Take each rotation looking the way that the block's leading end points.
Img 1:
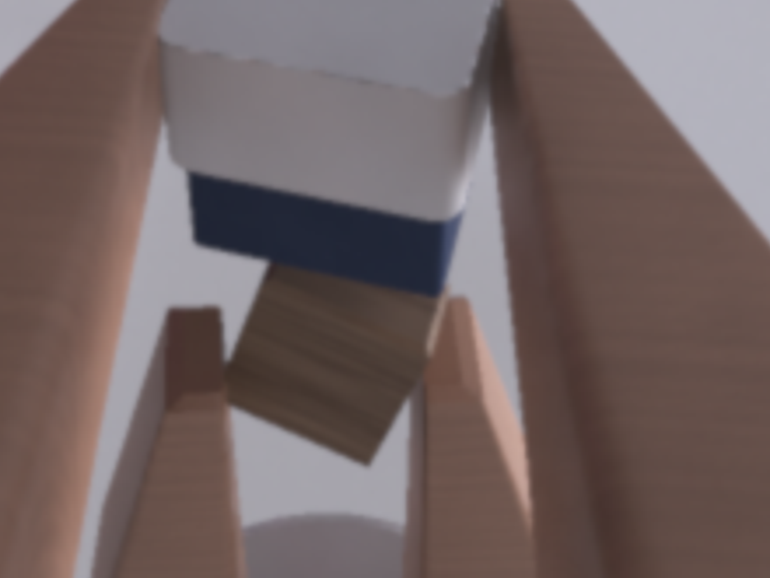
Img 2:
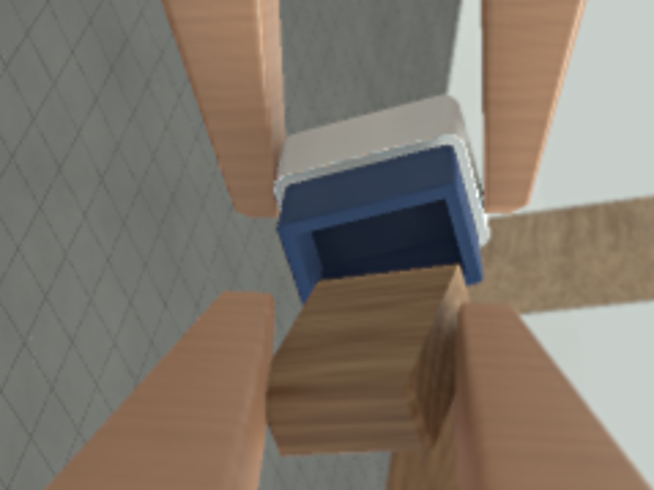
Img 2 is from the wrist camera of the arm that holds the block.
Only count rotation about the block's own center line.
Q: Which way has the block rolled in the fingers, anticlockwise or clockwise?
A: anticlockwise
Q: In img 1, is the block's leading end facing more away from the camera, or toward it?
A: toward
